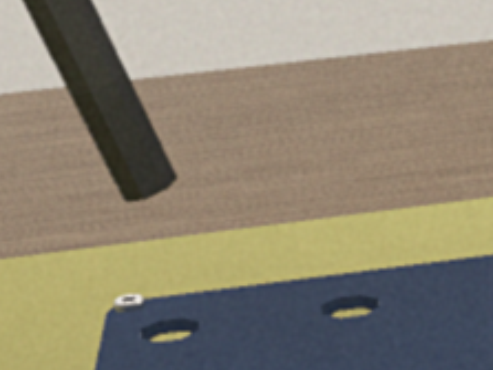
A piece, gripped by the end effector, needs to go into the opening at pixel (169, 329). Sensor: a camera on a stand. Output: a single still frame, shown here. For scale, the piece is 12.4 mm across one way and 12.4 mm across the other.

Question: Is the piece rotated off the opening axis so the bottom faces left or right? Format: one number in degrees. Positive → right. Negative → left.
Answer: 15

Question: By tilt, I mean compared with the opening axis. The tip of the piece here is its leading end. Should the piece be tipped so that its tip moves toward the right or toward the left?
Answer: Its tip should move toward the left.

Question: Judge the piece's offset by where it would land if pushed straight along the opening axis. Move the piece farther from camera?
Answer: No

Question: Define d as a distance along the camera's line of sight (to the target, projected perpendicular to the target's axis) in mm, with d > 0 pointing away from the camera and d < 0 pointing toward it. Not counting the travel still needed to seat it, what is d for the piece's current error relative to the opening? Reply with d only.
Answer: 16.5

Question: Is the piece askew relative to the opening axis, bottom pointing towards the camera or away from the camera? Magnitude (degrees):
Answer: Away, 3 degrees

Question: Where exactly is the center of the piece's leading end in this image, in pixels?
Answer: [150, 188]

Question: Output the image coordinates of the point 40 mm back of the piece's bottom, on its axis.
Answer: [64, 15]

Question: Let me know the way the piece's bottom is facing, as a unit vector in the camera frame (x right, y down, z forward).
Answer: [0.30, 0.80, 0.52]

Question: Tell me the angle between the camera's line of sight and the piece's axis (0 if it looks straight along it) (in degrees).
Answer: 73 degrees

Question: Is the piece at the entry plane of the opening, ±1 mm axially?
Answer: No

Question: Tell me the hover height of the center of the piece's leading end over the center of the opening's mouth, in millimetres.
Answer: 26.9 mm

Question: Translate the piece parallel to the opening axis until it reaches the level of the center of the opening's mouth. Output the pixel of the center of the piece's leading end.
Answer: [171, 303]

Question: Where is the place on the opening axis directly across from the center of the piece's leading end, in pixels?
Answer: [147, 209]

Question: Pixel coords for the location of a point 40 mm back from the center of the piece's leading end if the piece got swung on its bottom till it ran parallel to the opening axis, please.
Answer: [115, 0]

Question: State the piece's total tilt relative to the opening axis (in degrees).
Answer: 16 degrees
